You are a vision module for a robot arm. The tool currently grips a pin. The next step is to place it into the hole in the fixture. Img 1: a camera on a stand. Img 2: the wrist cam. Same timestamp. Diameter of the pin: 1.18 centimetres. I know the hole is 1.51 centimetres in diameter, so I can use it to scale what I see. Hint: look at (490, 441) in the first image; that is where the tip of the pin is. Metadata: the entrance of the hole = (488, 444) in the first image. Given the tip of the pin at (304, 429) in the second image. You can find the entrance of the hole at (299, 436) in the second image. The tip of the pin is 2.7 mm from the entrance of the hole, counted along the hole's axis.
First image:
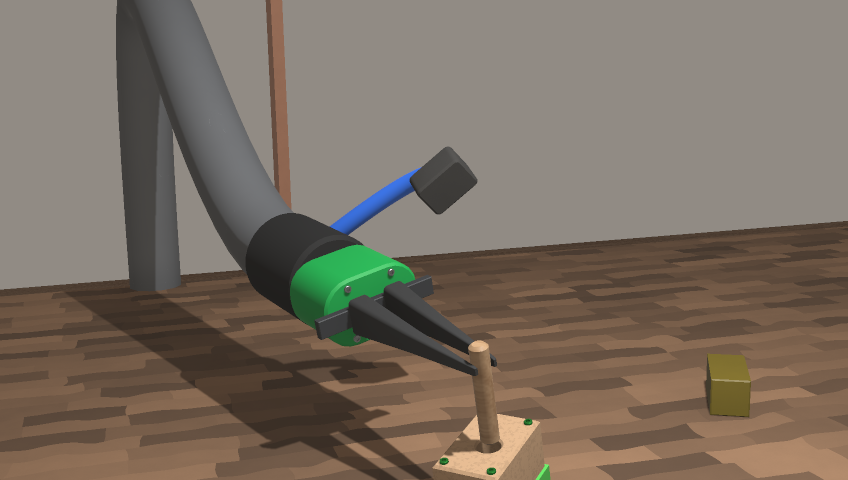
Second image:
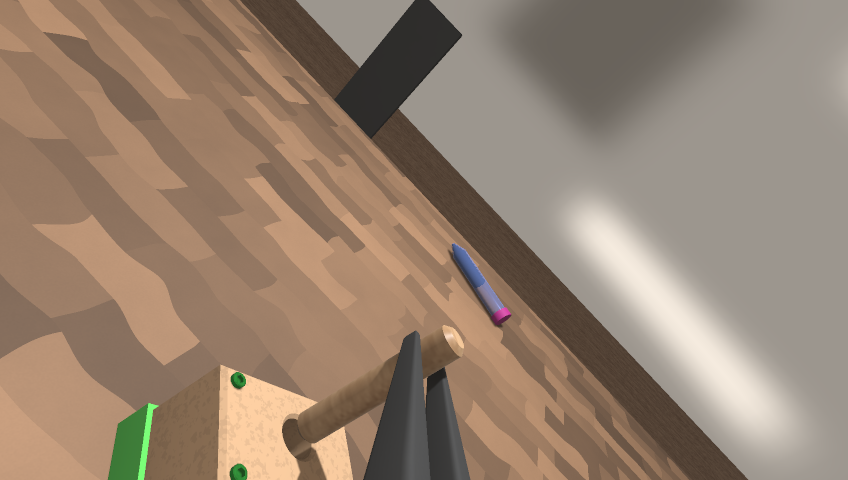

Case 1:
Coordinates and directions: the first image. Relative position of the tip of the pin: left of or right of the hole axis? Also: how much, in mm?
Right, 1.2 mm

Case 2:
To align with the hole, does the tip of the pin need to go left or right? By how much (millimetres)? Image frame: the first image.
Left, 1.2 mm

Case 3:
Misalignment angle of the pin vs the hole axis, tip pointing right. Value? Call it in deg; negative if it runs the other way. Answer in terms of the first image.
0

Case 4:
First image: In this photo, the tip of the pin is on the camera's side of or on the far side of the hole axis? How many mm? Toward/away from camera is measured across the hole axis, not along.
Camera's side, 0.5 mm

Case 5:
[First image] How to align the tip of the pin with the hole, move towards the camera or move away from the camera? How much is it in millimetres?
Away, 0.5 mm
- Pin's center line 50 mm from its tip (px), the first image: (481, 368)
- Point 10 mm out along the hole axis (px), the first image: (486, 430)
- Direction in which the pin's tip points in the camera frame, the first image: [0.13, 0.92, 0.38]
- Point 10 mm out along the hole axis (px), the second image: (321, 424)
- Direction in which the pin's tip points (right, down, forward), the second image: [-0.81, 0.54, 0.20]
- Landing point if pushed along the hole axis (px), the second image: (299, 433)
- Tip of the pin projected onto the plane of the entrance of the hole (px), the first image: (490, 445)

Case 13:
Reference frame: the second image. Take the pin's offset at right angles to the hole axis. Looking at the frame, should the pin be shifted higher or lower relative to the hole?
Lower

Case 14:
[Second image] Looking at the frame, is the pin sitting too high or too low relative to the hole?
Too high
